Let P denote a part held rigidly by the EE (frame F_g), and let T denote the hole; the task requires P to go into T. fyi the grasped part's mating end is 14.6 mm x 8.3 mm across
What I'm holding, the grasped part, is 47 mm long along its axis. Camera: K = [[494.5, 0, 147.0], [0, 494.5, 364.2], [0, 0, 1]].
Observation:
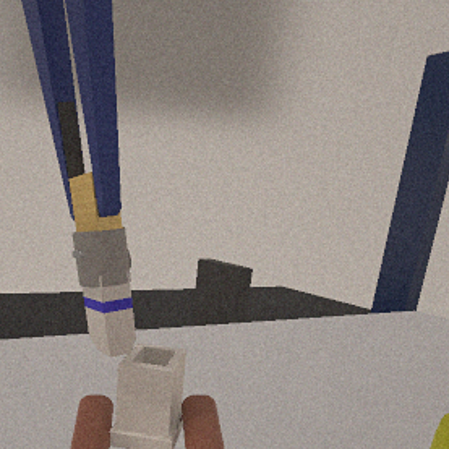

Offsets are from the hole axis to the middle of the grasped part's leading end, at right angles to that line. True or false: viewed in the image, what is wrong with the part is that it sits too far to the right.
False
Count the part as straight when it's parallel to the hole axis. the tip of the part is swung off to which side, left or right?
right
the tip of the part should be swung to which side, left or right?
left
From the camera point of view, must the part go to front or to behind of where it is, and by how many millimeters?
To behind, 6.1 mm
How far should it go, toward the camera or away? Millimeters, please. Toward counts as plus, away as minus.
-6.1 mm
